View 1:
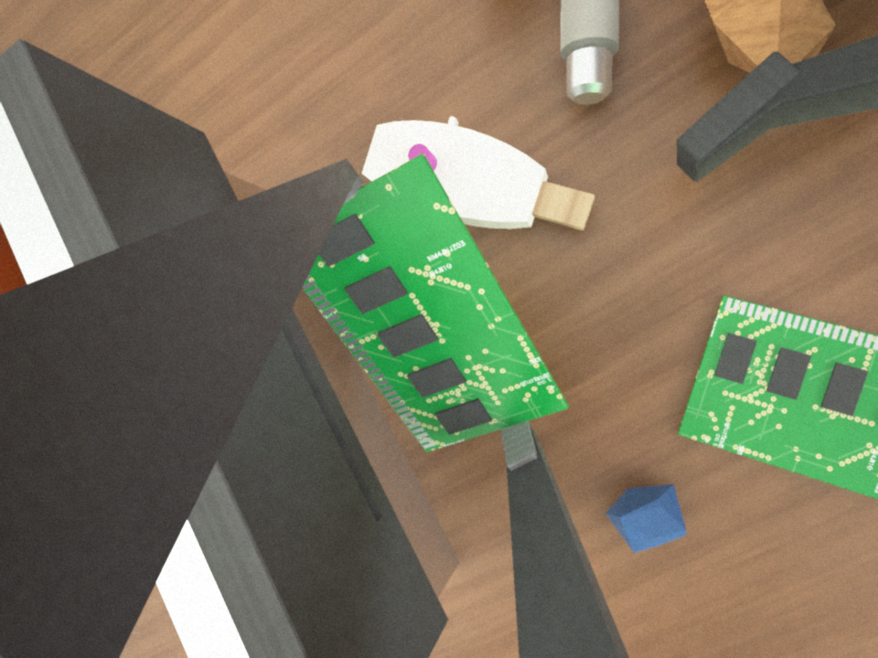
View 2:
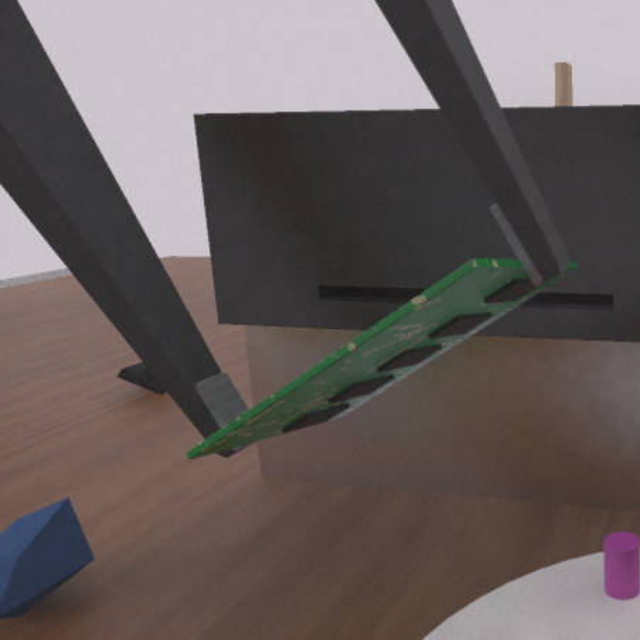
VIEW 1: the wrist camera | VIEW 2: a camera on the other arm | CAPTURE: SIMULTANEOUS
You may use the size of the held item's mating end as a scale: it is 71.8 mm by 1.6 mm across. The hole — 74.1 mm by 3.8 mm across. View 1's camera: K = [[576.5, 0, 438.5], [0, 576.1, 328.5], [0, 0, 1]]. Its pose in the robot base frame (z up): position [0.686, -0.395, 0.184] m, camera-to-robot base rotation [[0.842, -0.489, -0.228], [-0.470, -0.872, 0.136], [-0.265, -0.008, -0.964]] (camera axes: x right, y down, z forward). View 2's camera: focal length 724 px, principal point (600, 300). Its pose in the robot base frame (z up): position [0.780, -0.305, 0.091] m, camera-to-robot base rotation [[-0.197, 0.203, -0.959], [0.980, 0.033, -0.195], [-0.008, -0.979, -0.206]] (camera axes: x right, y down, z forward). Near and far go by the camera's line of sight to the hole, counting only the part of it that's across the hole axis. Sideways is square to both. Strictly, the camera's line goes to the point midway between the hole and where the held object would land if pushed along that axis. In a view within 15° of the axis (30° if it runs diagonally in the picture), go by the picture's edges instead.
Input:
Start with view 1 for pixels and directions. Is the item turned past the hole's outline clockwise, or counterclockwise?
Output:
counterclockwise

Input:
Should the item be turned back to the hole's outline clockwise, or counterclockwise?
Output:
clockwise

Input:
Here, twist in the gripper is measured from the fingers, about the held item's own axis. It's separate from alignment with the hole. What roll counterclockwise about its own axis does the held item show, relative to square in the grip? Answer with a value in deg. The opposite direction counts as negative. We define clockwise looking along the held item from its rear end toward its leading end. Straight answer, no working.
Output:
2.6

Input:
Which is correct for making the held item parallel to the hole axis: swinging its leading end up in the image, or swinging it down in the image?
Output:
down

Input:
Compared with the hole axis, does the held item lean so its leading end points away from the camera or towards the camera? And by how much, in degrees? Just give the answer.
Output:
10.5° away

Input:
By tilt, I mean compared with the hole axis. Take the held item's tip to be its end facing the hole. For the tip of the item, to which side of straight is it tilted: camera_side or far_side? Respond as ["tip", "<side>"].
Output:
["tip", "far_side"]

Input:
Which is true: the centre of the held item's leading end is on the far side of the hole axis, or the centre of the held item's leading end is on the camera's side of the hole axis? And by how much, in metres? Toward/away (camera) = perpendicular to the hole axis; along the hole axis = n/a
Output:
0.009 m to the far side

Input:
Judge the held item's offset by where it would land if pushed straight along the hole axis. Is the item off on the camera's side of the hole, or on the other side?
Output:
the other side
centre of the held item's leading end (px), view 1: (355, 355)
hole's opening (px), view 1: (310, 379)
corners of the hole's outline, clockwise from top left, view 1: (241, 249), (250, 251), (382, 516), (376, 521)
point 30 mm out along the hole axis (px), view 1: (413, 319)
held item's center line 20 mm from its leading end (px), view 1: (420, 328)
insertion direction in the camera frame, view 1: [-0.84, 0.49, 0.23]
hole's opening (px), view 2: (459, 297)
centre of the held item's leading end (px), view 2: (450, 344)
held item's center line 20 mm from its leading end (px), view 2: (396, 354)
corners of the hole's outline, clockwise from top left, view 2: (317, 285), (613, 294), (613, 310), (319, 300)
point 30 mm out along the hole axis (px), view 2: (401, 327)
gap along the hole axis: 0.010 m
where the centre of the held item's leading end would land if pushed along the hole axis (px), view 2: (466, 334)
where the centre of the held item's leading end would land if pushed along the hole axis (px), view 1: (325, 373)
